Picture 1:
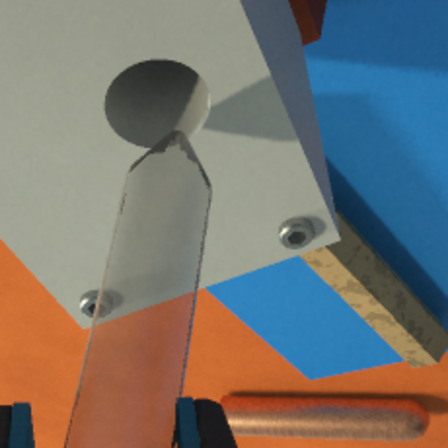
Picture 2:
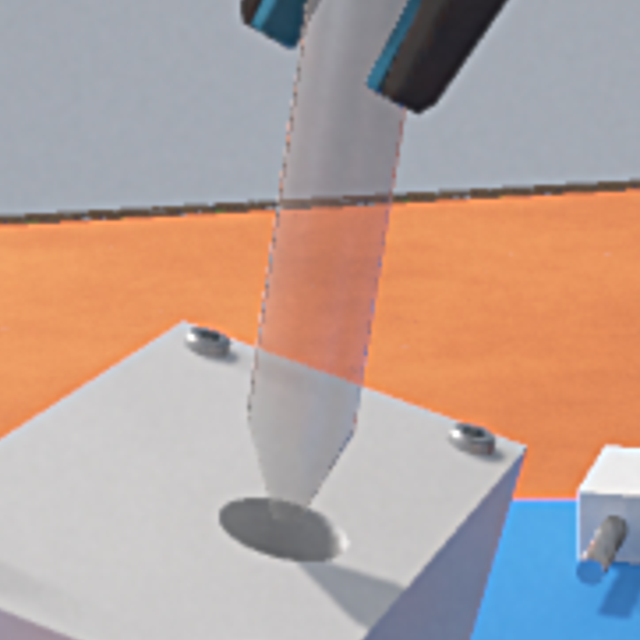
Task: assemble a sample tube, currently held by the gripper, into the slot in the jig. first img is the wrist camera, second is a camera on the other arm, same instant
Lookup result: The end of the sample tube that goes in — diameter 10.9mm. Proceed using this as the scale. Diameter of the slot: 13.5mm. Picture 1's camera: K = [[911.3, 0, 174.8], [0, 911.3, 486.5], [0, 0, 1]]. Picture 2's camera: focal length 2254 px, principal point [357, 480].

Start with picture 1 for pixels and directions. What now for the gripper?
Swing the sample tube's back end 10 degrees right and 5 degrees away from the camera, pivoting on its tip. Shift the sample tube 2.1 mm left and 2.9 mm toward the camera. Then push it straight in.

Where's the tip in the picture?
[177, 139]

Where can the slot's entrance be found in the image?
[157, 106]

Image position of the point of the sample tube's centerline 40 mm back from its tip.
[131, 383]

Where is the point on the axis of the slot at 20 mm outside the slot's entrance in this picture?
[167, 224]

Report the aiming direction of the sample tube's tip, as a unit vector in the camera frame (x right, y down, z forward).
[0.12, -0.84, 0.53]

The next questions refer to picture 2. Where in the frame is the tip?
[286, 518]

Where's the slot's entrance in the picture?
[283, 529]

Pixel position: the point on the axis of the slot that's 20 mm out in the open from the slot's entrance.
[328, 349]

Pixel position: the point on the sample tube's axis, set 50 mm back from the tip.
[363, 9]

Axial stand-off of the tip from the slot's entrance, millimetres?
3.0 mm

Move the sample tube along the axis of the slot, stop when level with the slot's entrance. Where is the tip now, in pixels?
[279, 544]

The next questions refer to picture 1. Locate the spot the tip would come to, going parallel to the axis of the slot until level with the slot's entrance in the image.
[175, 123]
